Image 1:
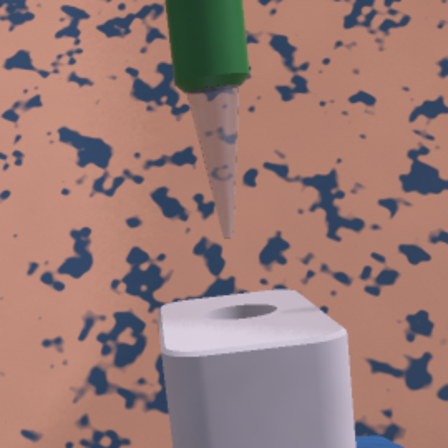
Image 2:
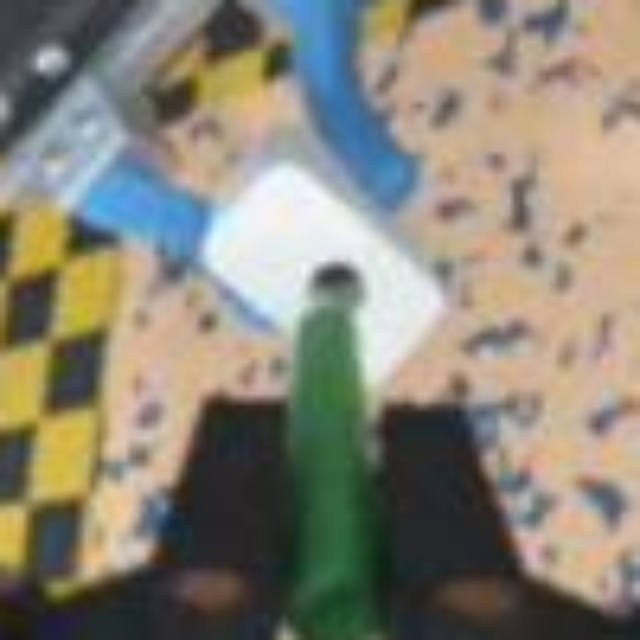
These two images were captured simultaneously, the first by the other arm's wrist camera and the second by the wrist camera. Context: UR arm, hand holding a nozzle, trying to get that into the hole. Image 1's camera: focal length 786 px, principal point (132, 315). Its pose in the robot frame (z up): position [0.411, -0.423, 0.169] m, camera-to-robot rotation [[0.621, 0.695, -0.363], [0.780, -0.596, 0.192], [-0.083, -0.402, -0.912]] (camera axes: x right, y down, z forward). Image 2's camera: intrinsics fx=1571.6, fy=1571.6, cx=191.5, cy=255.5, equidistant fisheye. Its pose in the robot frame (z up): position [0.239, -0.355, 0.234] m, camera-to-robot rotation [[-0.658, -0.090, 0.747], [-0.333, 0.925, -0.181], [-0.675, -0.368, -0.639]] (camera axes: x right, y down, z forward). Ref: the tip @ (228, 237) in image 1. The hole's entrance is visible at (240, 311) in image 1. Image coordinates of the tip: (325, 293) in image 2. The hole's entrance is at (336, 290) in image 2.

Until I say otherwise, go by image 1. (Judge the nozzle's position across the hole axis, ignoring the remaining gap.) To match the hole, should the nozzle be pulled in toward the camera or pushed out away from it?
Pushed out
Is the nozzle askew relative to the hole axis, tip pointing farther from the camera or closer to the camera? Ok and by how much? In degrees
0°
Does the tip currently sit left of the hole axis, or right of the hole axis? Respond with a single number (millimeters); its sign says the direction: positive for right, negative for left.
-0.5
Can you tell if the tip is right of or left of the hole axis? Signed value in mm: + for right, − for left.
-0.5
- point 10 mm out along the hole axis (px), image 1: (231, 227)
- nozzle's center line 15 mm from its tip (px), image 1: (214, 100)
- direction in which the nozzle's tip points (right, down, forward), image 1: [0.13, 0.98, 0.17]
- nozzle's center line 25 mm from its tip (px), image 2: (327, 358)
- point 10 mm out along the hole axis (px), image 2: (337, 313)
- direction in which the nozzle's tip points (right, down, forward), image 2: [0.07, -0.28, 0.96]
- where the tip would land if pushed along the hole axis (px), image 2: (324, 273)
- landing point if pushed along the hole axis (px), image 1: (236, 316)
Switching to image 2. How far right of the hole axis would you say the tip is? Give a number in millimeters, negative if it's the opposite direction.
-1.5
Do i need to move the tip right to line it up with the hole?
yes
